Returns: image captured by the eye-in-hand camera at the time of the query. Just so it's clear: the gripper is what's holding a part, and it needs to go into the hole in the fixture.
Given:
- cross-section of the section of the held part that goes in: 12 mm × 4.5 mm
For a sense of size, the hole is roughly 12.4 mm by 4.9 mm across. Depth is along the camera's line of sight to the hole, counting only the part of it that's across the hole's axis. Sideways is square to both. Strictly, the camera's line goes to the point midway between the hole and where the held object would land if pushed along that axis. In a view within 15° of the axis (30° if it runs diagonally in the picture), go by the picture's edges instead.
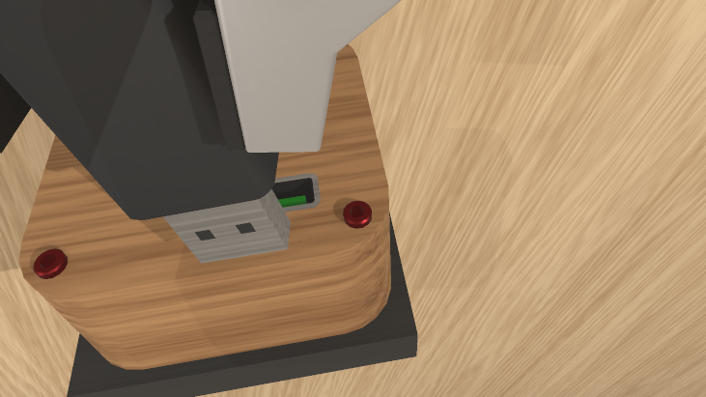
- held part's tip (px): (246, 242)
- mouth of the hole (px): (273, 195)
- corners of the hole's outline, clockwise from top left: (232, 189), (312, 177), (315, 202), (232, 215)
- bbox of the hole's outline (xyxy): [232, 177, 315, 215]
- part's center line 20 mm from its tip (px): (173, 136)
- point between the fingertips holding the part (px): (138, 100)
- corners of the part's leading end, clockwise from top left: (207, 235), (291, 221), (288, 250), (200, 264)
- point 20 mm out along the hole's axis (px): (247, 103)
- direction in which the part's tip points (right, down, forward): [0.25, 0.71, 0.65]
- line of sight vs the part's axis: 43°
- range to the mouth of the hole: 8.7 cm
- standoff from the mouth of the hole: 6 mm
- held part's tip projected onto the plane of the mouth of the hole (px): (255, 266)
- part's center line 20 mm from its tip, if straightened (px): (208, 141)
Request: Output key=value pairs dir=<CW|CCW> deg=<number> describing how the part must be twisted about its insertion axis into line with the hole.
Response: dir=CCW deg=8
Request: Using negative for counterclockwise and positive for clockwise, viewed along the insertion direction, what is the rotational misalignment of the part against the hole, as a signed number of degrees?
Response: +8°
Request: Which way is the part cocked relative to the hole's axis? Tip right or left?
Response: right
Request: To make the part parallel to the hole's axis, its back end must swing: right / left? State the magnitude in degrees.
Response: 10° right
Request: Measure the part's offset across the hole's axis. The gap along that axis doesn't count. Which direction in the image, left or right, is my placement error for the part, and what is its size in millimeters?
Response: Left, 5 mm
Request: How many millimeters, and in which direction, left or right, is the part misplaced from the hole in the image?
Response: 5 mm, left
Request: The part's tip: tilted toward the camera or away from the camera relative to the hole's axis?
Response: toward
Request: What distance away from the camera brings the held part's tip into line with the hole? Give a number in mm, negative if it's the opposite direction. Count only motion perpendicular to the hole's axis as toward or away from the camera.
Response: 11
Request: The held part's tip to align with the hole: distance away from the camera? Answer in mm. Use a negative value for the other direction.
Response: 11
